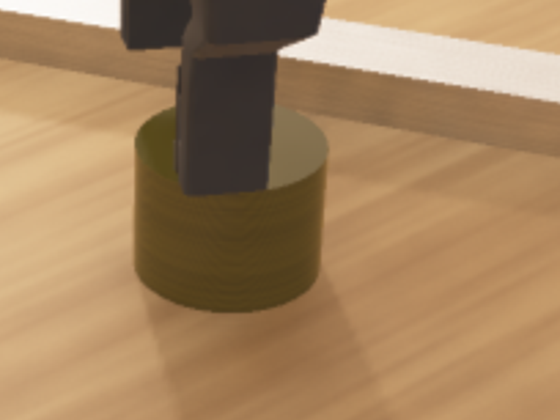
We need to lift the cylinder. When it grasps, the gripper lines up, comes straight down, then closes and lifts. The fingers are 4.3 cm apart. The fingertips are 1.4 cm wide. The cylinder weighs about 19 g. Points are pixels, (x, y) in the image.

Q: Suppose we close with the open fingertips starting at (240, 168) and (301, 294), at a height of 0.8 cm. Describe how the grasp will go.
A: It's held firmly, and lifts cleanly.
